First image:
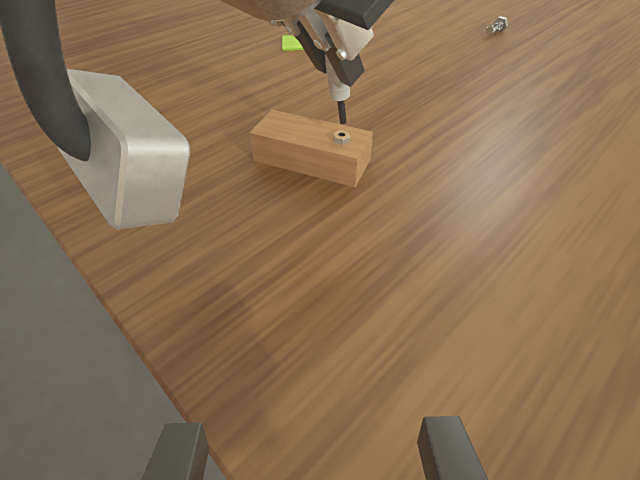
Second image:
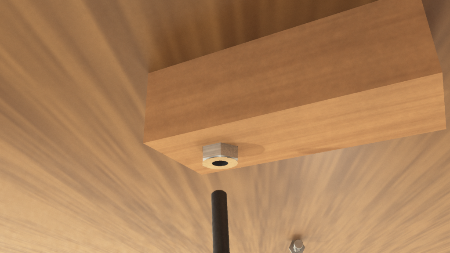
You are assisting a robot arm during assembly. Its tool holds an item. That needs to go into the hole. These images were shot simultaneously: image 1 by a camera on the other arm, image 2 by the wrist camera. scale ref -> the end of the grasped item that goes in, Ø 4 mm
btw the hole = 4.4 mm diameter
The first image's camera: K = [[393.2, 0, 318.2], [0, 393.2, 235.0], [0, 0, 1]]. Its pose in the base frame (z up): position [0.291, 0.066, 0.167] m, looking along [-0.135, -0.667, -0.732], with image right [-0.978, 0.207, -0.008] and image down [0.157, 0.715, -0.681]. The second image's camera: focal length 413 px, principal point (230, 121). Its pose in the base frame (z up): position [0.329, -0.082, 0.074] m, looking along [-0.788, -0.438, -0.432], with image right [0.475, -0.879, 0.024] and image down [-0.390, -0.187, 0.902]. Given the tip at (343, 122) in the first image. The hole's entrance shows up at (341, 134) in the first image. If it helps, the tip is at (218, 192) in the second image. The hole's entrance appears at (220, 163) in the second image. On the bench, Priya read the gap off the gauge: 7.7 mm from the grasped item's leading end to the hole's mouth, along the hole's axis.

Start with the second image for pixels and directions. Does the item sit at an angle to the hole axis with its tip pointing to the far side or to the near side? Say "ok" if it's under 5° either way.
Far side

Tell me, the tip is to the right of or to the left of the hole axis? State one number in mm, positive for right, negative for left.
-0.4
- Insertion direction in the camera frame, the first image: [0.01, 0.68, 0.73]
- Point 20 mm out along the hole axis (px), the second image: (221, 240)
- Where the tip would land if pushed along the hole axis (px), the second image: (218, 163)
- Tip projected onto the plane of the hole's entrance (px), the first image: (342, 134)

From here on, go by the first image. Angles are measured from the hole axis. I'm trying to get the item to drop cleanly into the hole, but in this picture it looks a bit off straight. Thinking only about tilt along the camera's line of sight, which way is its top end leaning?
Toward the camera

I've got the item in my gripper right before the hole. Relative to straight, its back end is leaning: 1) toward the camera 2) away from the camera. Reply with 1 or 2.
1
